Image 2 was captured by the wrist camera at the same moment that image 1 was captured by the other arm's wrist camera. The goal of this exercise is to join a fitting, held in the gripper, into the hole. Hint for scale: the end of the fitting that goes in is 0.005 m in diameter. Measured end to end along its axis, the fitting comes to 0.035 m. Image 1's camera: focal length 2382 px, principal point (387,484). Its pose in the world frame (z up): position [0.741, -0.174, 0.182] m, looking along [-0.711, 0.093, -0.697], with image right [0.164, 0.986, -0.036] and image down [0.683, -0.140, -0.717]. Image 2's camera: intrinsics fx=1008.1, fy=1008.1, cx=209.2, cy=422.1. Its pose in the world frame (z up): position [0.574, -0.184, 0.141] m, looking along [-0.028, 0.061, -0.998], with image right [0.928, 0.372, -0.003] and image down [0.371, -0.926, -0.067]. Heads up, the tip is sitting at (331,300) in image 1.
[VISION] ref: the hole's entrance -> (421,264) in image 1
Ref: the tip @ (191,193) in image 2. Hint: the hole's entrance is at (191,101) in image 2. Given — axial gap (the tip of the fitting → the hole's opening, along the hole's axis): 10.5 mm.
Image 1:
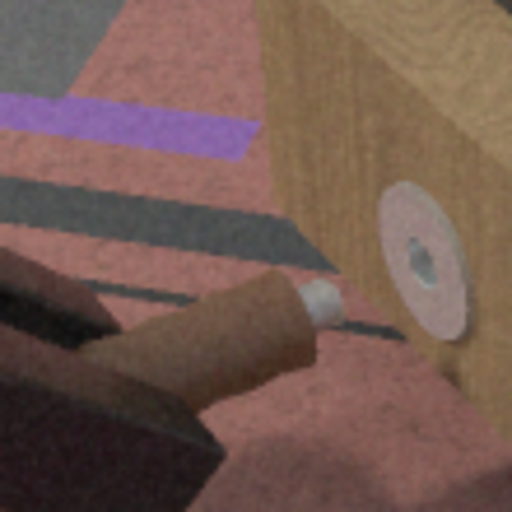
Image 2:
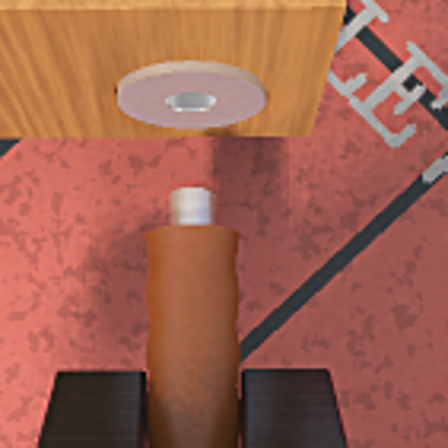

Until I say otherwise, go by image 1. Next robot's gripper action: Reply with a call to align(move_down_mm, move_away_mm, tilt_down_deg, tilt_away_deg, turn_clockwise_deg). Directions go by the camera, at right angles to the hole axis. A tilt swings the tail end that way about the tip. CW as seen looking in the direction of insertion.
align(0.1, 0.1, 0, 0, 0)
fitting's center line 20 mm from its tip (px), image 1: (153,374)
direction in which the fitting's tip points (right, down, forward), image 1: [0.85, -0.39, 0.36]
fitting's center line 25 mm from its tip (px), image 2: (193,417)
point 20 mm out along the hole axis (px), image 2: (192,278)
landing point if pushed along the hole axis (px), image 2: (191,101)
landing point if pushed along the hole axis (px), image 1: (421,262)
